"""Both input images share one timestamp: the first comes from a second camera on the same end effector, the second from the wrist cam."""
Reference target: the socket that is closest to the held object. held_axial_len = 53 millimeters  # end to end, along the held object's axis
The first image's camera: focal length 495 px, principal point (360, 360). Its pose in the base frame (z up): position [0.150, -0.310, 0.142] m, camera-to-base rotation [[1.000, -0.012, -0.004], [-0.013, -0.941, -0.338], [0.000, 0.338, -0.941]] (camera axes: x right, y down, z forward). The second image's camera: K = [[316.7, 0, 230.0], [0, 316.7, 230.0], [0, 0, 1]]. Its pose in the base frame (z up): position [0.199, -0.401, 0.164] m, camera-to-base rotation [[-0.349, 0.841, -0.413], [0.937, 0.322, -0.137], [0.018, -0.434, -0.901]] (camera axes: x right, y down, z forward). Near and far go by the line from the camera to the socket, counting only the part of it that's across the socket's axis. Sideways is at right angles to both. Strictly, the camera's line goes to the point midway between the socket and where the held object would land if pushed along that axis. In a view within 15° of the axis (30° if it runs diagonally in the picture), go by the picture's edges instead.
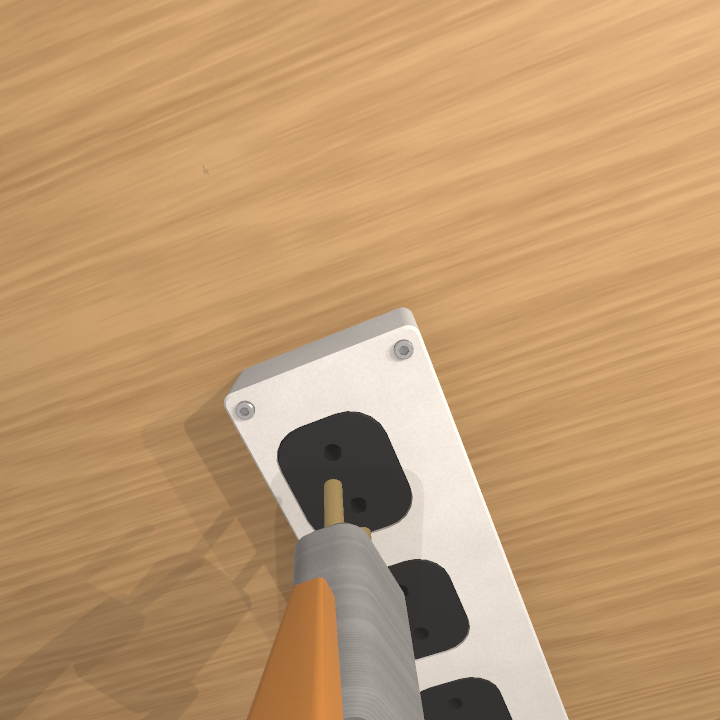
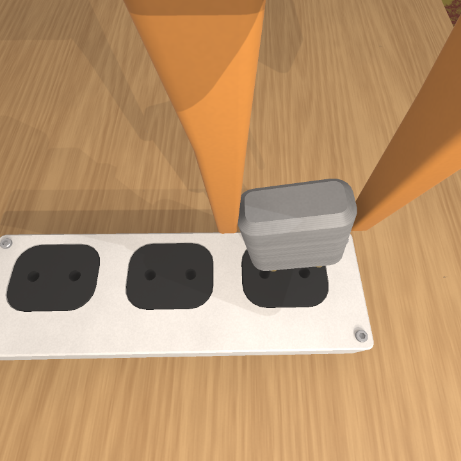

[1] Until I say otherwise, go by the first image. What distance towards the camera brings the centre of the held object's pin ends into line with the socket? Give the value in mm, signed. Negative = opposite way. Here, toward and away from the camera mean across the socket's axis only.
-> -2.4
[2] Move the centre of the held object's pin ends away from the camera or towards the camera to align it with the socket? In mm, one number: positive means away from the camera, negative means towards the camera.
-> 2.4
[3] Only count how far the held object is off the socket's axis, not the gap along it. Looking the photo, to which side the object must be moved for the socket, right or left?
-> Left
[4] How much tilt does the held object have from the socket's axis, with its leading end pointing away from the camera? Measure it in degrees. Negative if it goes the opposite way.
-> -11.1
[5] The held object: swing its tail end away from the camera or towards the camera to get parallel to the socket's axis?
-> Towards
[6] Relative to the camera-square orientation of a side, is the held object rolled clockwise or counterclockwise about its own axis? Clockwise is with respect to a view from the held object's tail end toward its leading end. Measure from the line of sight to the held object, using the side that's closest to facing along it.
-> Counterclockwise
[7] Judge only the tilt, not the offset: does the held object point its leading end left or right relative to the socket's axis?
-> Left
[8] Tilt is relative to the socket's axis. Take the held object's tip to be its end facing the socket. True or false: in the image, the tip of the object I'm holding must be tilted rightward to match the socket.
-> True
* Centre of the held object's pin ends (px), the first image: (348, 508)
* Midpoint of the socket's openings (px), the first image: (345, 479)
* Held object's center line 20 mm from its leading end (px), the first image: (352, 578)
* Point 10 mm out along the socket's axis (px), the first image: (344, 500)
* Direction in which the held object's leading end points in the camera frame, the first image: [-0.07, -0.51, 0.85]
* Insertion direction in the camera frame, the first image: [0.00, -0.34, 0.94]
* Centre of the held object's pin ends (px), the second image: (295, 265)
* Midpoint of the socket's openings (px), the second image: (284, 272)
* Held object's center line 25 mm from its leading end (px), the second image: (295, 241)
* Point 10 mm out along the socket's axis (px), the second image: (288, 265)
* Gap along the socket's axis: 16.6 mm
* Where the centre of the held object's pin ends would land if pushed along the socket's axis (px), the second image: (288, 276)
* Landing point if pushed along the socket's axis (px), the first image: (349, 472)
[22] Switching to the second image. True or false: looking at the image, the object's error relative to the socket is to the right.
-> True
